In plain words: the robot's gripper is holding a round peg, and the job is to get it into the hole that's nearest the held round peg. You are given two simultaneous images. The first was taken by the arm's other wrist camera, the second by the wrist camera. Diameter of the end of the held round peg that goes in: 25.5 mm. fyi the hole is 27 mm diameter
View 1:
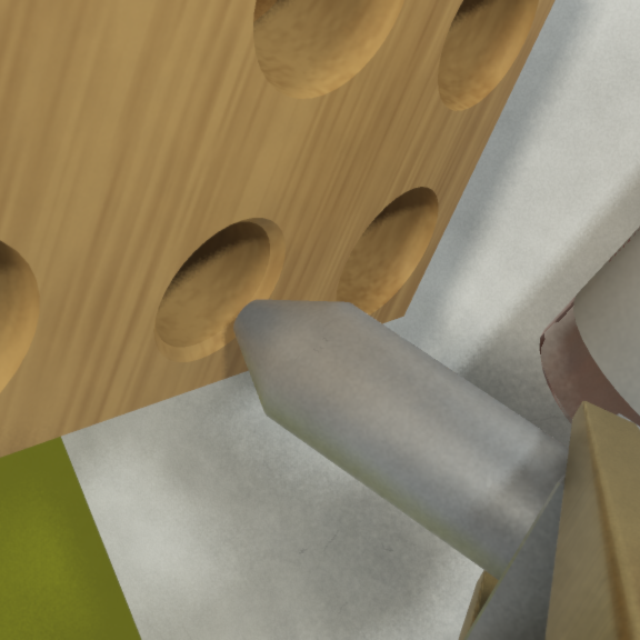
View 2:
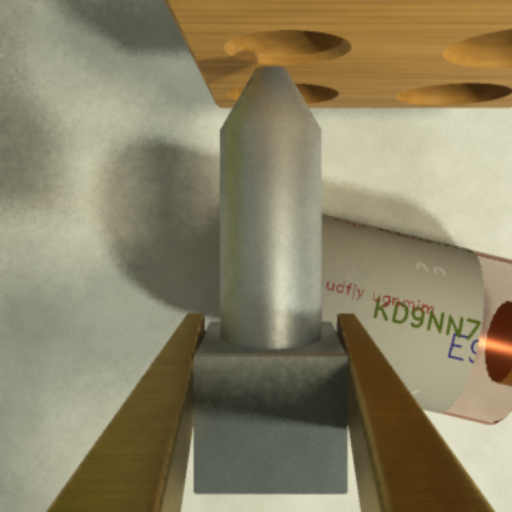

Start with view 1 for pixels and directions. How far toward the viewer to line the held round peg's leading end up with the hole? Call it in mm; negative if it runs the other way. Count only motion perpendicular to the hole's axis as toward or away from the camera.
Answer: 6

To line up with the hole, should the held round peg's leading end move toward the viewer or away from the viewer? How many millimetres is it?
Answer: toward, 6 mm

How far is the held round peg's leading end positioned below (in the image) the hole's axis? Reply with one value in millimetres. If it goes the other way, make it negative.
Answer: 1

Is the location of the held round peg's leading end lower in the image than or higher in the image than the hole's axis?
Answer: lower

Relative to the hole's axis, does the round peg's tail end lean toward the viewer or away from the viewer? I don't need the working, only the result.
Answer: away

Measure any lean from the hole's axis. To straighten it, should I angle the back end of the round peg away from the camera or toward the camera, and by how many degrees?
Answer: Toward the camera, 2 degrees

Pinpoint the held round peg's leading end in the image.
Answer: (248, 316)

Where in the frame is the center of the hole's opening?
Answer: (224, 291)

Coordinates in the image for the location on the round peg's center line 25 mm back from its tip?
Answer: (353, 389)

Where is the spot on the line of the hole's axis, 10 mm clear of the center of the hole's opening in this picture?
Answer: (265, 320)

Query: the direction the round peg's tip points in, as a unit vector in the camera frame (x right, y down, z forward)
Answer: [-0.83, -0.53, 0.18]

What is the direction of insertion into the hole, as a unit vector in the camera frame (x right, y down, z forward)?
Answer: [-0.82, -0.54, 0.21]

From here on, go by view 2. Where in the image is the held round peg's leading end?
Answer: (270, 69)

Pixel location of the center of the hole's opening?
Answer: (287, 49)

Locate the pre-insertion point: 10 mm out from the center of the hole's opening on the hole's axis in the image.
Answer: (287, 90)

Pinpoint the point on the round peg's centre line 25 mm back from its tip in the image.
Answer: (270, 169)

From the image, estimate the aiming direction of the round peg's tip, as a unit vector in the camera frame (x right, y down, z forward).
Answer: [0.00, -1.00, -0.02]

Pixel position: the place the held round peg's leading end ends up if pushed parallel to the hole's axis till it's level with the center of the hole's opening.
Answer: (270, 53)

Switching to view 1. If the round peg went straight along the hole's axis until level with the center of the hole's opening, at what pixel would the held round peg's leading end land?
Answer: (233, 305)
